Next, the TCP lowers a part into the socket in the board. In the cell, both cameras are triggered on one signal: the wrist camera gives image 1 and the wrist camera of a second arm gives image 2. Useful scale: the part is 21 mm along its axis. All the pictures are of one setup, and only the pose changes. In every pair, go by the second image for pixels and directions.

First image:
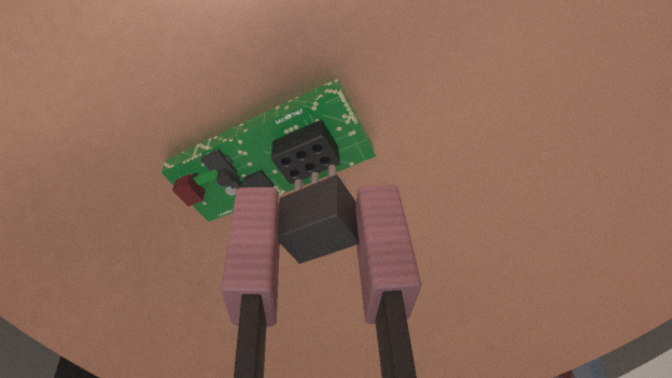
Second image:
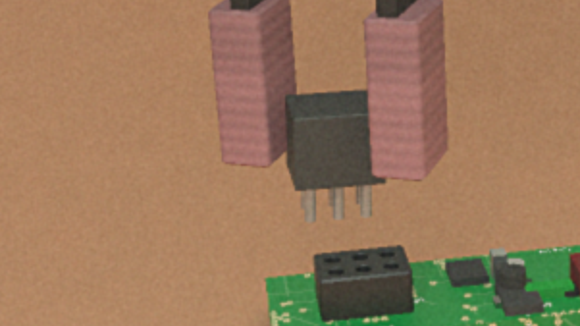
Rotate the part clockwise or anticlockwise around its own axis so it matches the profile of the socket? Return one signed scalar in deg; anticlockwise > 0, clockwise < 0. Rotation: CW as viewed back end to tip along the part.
-3

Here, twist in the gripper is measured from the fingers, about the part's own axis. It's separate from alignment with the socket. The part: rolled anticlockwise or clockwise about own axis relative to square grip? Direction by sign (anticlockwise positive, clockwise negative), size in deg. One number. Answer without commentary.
+30

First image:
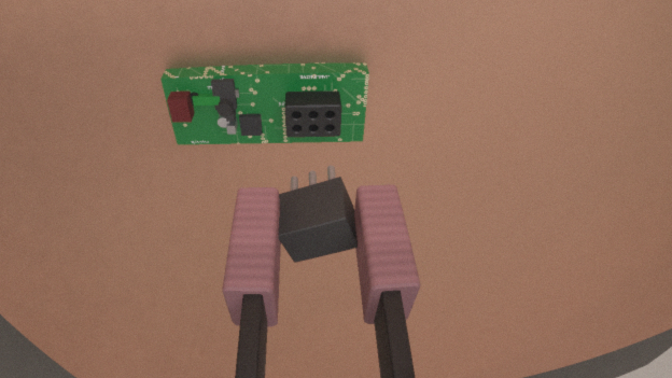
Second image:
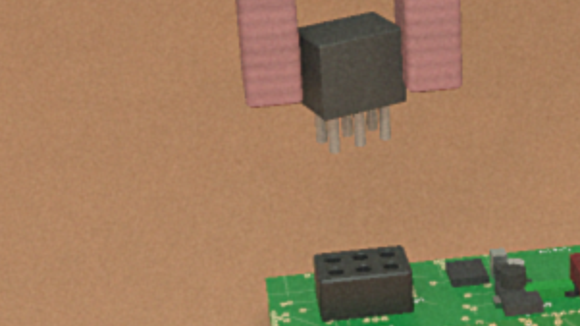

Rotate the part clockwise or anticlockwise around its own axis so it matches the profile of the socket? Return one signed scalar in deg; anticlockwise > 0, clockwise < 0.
-20

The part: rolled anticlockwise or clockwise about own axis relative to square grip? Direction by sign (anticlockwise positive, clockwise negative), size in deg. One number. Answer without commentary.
+20

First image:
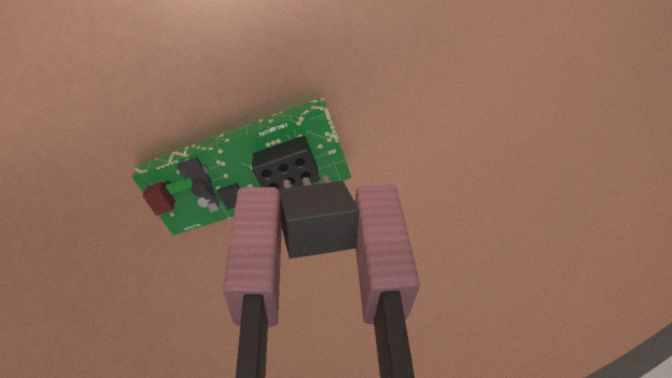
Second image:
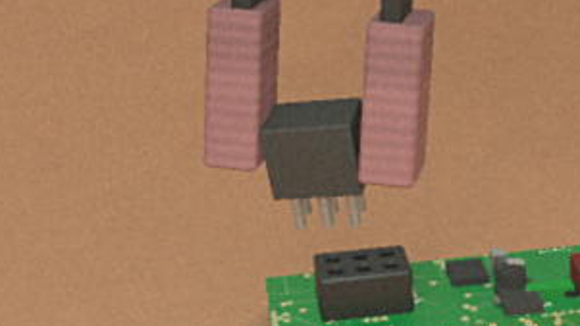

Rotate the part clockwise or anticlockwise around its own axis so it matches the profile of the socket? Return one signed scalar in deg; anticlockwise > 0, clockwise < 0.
+18

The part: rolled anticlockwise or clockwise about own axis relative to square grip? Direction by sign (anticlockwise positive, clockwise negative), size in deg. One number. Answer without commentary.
+1

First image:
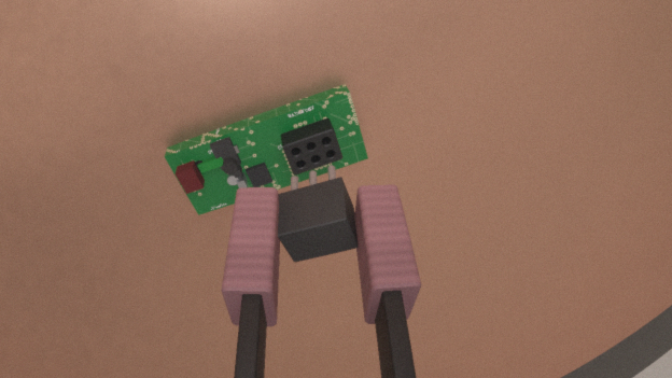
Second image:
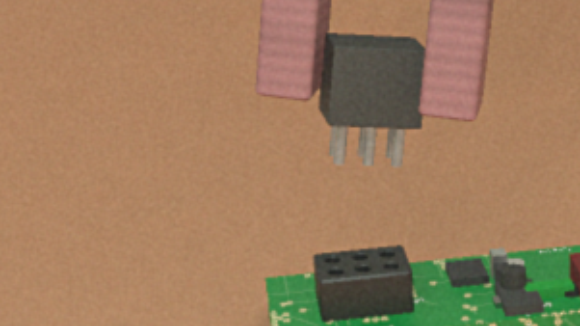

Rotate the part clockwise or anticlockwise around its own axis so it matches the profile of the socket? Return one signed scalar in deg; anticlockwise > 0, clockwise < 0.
-3

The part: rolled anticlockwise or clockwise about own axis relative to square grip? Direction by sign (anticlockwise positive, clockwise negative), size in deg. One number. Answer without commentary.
+19

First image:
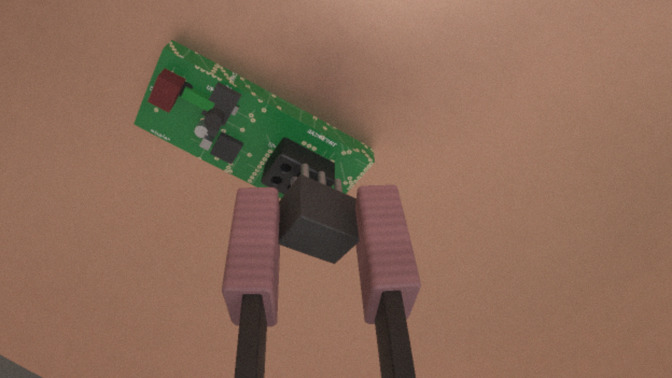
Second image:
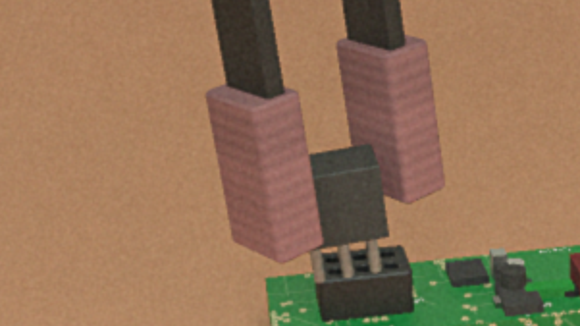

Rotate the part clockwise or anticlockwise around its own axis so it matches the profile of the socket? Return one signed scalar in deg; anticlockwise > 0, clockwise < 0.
0

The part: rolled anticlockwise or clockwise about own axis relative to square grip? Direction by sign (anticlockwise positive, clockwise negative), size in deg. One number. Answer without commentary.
-32

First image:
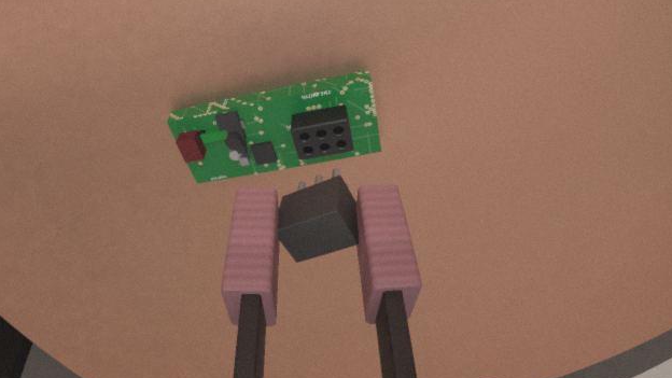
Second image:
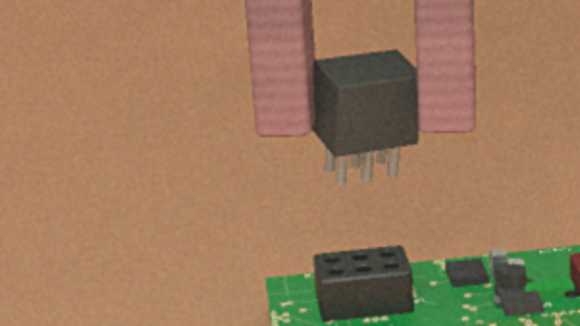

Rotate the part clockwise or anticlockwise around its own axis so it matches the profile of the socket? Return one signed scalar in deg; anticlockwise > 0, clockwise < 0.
-17

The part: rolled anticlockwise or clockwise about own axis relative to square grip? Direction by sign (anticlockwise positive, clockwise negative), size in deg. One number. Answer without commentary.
+28
